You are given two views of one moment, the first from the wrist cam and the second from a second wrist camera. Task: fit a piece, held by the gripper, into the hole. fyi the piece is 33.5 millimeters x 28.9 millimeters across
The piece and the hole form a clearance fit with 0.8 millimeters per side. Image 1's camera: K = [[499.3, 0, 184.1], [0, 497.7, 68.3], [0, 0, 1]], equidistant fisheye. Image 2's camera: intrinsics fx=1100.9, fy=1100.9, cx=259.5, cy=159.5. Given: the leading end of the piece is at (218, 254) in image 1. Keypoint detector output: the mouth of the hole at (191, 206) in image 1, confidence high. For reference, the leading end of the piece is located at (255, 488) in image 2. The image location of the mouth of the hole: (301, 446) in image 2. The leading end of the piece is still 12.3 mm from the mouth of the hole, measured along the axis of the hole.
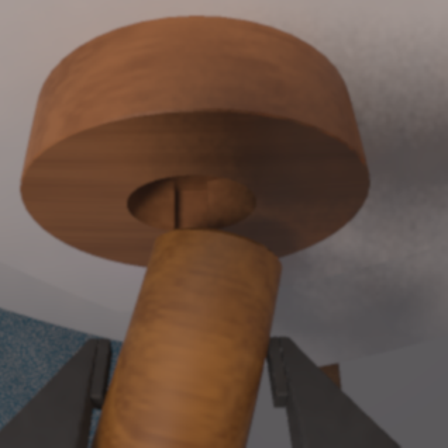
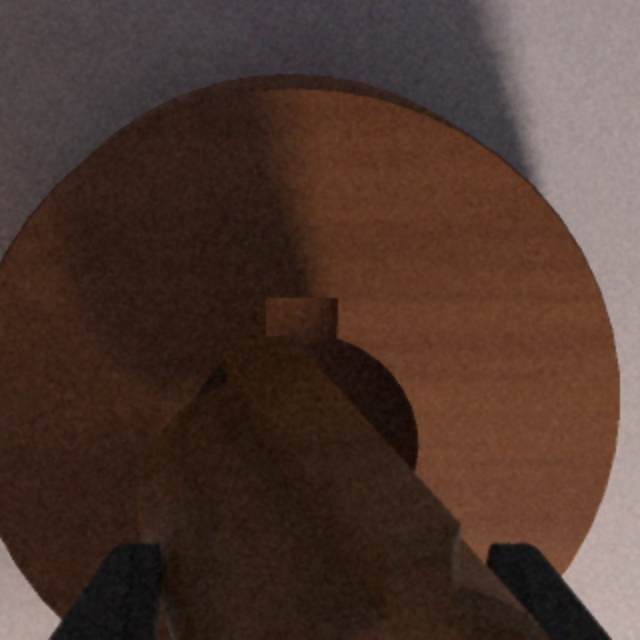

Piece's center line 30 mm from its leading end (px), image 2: (334, 630)

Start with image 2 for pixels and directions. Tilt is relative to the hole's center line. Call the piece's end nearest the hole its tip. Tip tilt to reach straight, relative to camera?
2° away from the camera.

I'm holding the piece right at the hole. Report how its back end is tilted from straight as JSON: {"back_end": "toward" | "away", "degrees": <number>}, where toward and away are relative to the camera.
{"back_end": "away", "degrees": 2}
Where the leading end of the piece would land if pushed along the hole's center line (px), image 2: (256, 447)
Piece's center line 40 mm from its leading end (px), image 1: (173, 429)
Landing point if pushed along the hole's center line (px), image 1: (216, 206)

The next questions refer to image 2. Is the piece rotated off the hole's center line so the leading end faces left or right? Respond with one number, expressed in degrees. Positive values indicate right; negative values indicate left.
-14
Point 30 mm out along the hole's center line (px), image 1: (193, 331)
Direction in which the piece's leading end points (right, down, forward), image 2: [-0.25, -0.15, 0.96]

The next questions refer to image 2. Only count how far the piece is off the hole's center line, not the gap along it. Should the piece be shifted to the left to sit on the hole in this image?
No

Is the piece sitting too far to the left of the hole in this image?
Yes
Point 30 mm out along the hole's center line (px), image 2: (312, 562)

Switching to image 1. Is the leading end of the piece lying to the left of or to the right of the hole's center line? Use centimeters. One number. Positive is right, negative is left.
0.59
